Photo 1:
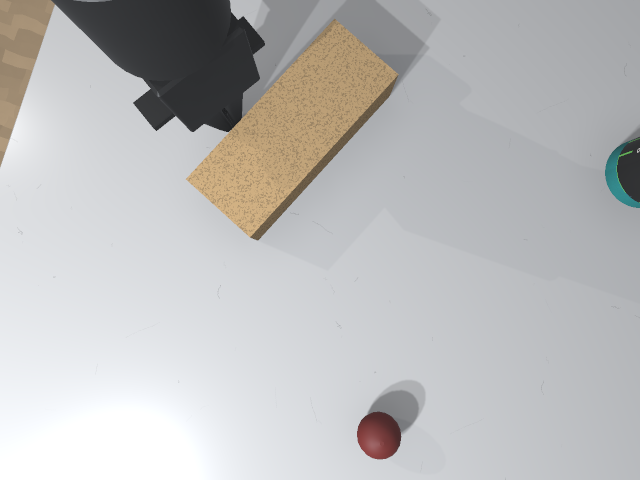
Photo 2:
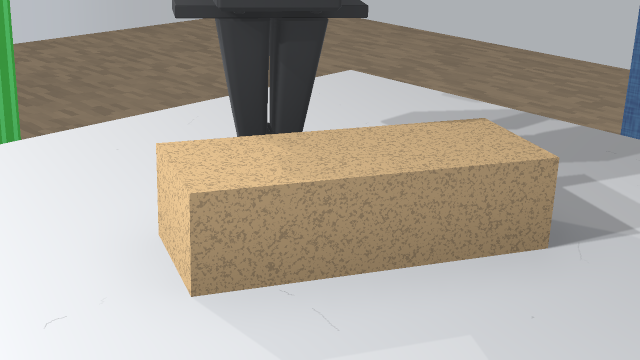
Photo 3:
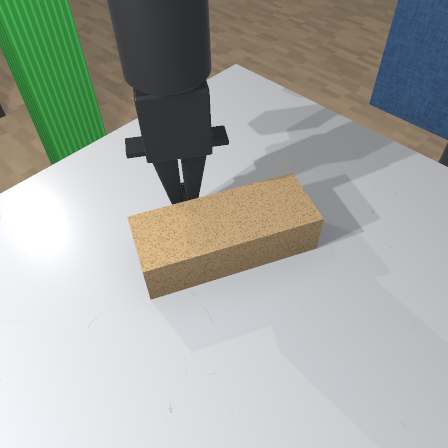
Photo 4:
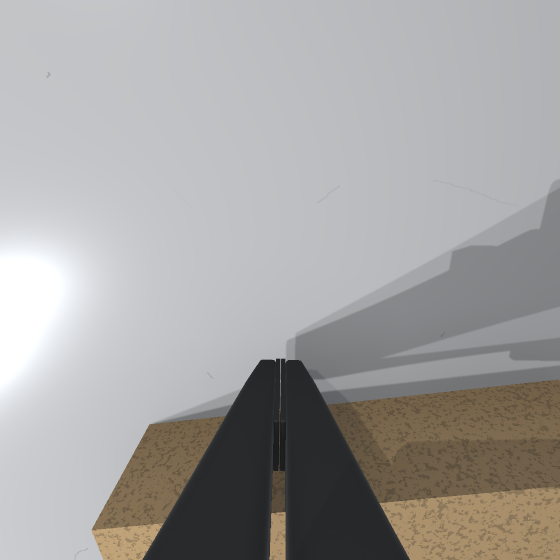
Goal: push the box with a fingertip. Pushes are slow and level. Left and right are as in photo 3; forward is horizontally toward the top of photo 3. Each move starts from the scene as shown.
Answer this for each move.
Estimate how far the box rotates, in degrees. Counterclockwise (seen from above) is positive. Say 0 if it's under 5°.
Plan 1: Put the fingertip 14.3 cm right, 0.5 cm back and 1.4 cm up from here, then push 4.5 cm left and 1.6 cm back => 0
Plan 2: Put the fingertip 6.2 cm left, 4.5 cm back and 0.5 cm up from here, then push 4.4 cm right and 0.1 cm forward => 0
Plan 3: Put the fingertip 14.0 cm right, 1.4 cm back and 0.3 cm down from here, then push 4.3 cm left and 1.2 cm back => 0
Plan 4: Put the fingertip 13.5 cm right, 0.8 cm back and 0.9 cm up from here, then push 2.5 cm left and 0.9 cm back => 0
